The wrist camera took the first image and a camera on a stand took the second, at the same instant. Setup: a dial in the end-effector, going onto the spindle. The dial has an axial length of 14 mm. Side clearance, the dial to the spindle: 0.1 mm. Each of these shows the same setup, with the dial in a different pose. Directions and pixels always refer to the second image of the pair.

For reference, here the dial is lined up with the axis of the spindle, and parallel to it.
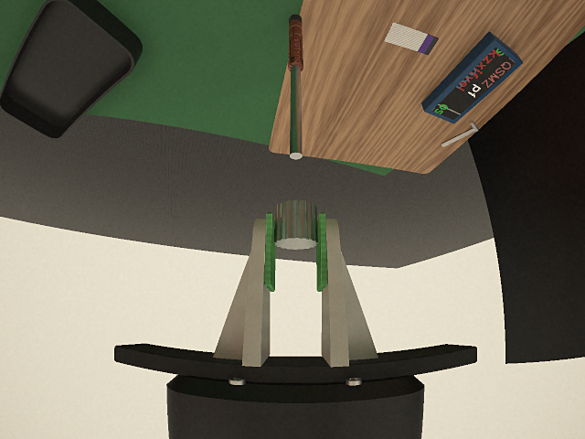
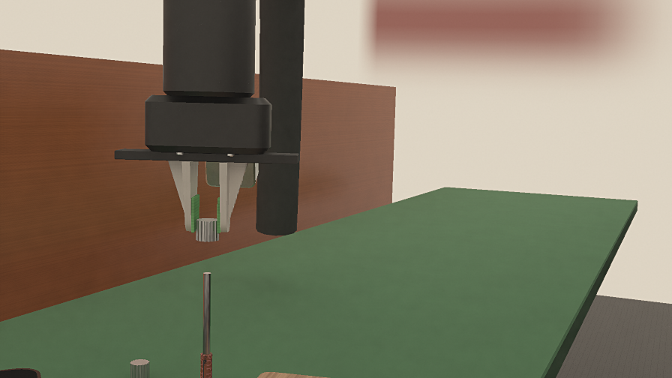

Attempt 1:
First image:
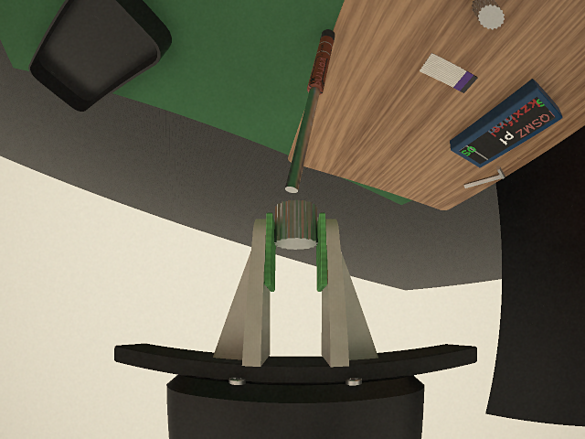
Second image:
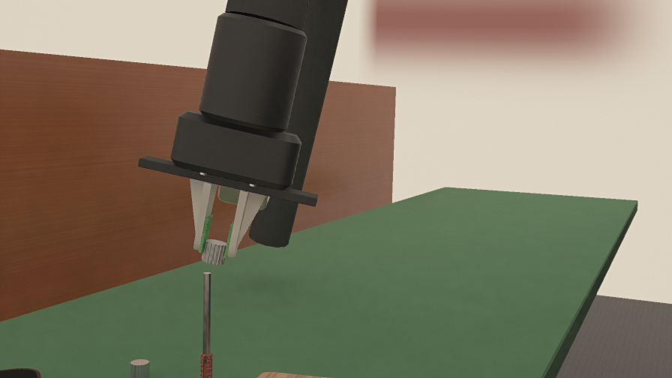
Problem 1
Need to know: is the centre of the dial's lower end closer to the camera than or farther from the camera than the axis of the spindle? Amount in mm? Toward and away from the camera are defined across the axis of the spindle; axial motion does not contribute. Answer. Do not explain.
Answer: Farther, 0.7 mm
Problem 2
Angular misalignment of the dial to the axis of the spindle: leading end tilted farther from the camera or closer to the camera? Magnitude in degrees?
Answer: Farther, 2°
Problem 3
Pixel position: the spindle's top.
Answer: [207, 273]
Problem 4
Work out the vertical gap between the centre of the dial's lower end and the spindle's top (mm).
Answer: 8.0 mm

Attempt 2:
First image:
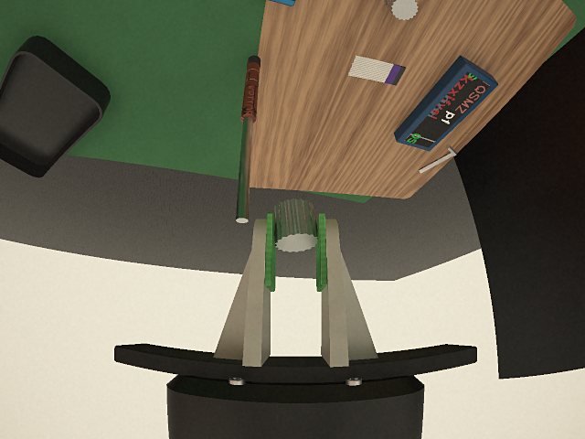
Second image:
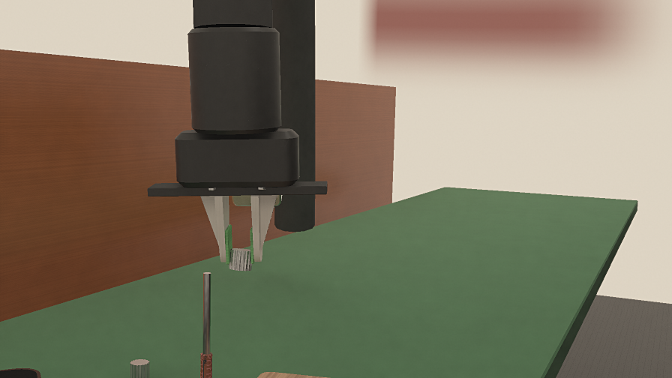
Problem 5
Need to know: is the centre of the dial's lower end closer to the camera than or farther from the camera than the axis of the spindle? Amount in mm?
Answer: Farther, 7.1 mm
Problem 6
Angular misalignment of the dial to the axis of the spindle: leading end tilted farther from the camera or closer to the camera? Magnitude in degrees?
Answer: Closer, 5°
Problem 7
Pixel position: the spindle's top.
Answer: [207, 273]
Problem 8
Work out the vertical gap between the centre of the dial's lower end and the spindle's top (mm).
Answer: 1.0 mm

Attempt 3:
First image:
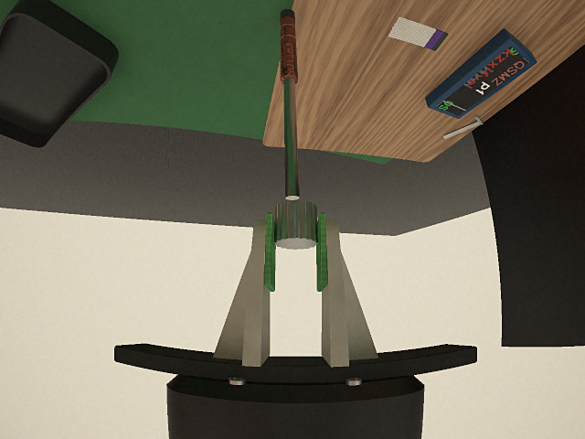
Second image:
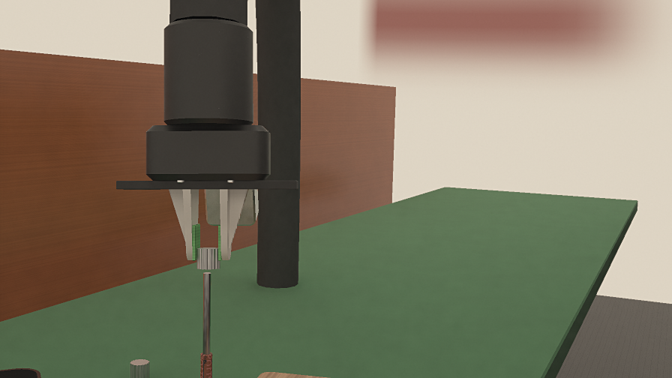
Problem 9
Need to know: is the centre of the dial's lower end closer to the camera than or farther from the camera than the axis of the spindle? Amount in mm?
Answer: Closer, 1.6 mm
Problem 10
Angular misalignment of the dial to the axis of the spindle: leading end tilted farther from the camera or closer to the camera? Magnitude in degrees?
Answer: Closer, 7°
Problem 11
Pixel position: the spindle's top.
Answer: [207, 273]
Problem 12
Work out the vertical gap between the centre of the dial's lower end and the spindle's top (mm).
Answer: 3.7 mm

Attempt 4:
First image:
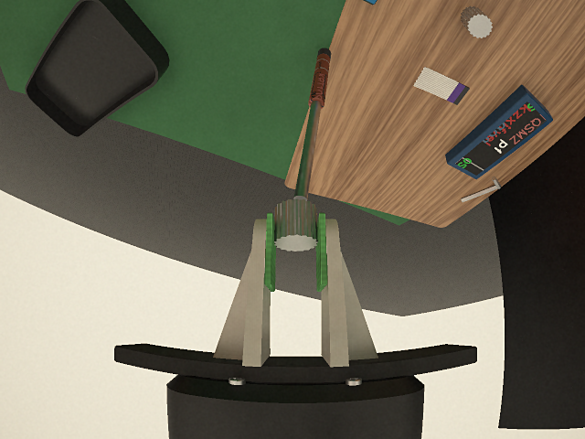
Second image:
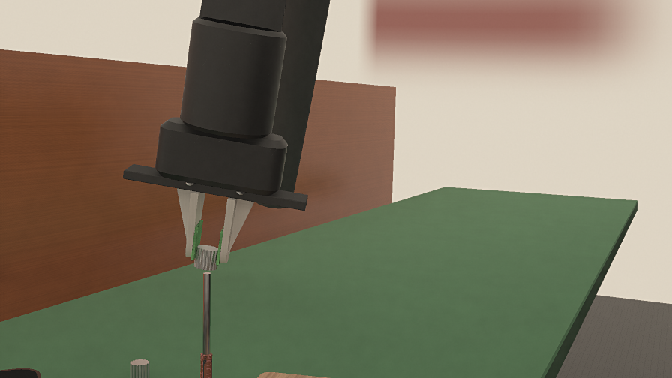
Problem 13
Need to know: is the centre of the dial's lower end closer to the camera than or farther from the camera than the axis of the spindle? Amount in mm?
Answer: Closer, 0.6 mm
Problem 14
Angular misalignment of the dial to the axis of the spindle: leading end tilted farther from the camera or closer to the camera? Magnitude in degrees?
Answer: Farther, 2°
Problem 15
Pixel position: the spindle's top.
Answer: [207, 273]
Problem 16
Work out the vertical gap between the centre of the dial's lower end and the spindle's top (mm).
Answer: 4.2 mm
